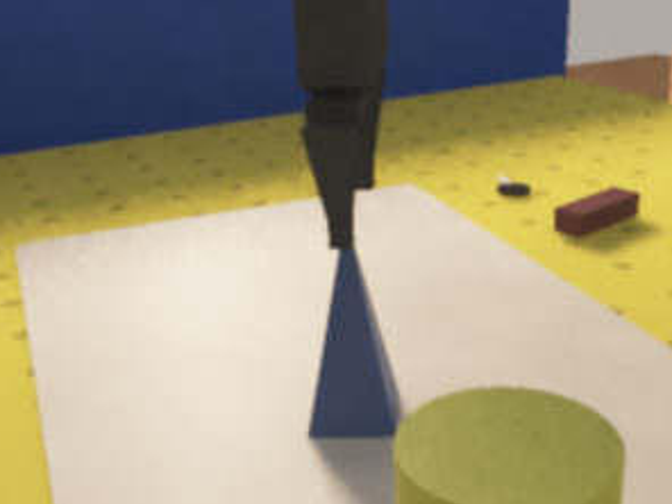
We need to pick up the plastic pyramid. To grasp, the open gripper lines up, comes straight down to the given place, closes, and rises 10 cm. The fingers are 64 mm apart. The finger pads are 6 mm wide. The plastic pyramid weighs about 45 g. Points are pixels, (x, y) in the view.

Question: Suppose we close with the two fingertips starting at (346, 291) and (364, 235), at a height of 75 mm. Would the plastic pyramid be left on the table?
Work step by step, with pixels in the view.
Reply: Way in: clear.
The fingers overlap it by 15 mm from their tips.
Width at the pads: 8 mm
Once gripped, the pads press on it about 10° from head-on.
Weight: about 45 g
Center of mass: (352, 367), 3 mm horizontally from the middle of where it's gripped
The pads can hold that.
Answer: No
